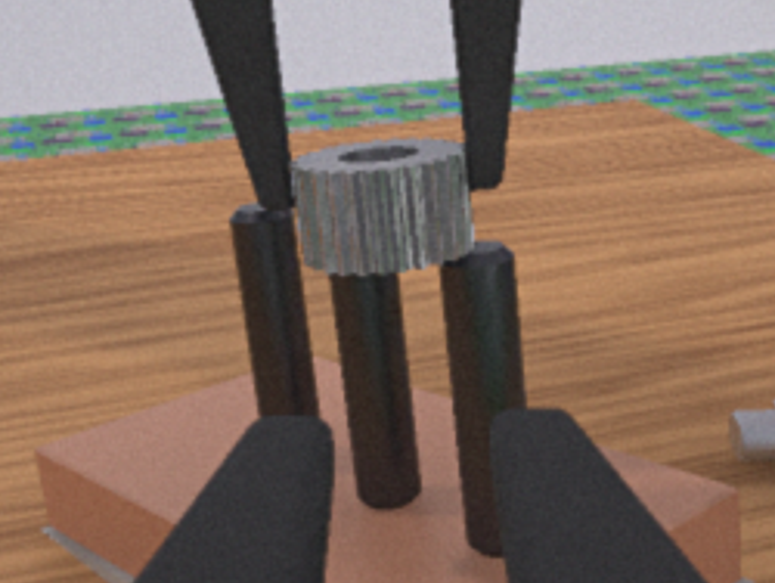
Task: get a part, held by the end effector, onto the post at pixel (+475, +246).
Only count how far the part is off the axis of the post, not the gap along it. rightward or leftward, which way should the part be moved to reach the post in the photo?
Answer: rightward

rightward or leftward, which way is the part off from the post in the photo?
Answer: leftward

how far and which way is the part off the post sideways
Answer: 15.6 mm left
